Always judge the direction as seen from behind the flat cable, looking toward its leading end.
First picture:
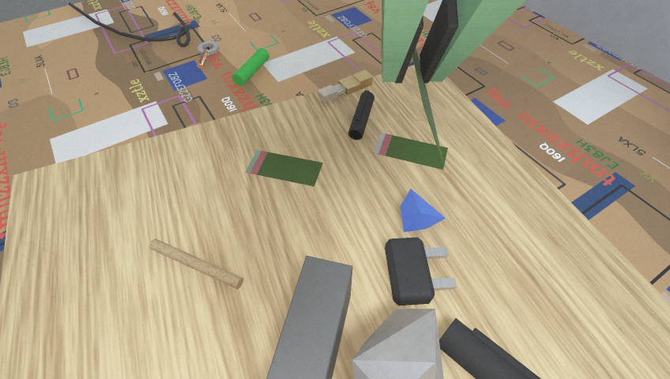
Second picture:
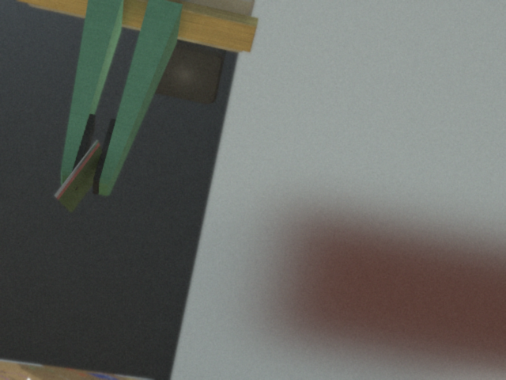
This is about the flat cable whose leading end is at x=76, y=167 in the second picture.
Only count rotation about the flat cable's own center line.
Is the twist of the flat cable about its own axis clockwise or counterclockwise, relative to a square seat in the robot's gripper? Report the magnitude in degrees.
counterclockwise, 23.9 deg
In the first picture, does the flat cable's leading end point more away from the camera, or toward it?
away
